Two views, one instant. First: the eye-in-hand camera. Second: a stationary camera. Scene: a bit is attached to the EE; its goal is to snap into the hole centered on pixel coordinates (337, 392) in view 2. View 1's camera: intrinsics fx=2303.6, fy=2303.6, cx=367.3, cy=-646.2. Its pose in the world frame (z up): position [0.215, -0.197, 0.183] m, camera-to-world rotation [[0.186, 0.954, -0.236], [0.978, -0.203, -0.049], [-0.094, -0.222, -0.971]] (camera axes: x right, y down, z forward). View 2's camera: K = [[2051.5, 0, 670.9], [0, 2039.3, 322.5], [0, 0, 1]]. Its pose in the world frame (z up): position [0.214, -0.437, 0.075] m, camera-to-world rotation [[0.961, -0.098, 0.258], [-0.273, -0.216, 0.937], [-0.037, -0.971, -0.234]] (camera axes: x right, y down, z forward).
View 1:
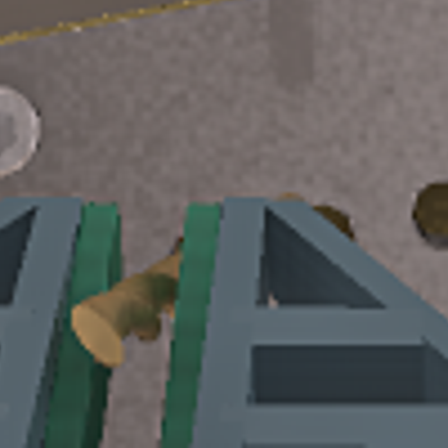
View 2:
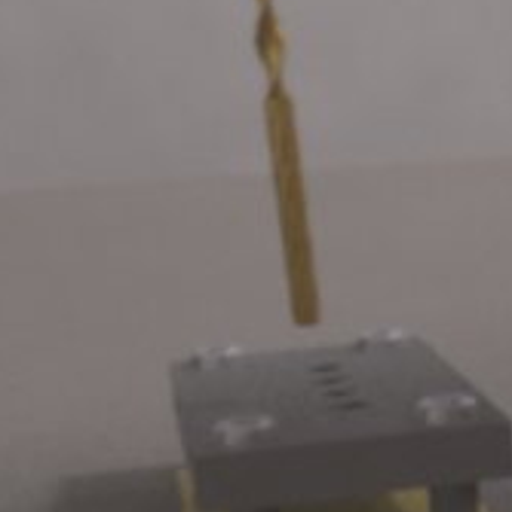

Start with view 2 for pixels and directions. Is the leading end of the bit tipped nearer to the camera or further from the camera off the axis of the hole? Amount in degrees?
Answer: 6° further

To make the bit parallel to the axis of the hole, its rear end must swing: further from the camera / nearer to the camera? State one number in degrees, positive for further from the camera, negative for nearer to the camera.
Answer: 6

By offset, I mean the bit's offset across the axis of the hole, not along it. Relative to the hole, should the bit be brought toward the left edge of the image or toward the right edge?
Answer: It should be brought toward the right edge.

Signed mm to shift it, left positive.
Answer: -2.5 mm

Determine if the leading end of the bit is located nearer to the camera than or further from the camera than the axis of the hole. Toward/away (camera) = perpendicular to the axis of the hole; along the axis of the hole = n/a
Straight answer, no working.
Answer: Nearer

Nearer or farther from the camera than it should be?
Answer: nearer

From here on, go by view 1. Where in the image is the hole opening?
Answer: (322, 238)

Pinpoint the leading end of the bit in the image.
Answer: (289, 217)

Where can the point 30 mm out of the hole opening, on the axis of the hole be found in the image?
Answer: (306, 310)

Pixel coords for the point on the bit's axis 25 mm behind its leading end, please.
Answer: (222, 259)

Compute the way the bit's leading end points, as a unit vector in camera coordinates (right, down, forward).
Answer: [0.12, 0.27, 0.96]

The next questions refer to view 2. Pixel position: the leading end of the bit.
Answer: (307, 323)

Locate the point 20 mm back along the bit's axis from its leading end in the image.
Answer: (283, 140)

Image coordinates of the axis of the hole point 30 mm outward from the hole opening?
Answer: (313, 117)

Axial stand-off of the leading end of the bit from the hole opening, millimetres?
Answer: 8.1 mm

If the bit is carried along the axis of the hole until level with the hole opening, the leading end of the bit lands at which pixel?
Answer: (314, 397)

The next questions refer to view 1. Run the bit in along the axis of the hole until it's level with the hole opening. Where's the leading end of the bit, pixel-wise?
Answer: (295, 202)

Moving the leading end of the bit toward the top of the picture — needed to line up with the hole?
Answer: No
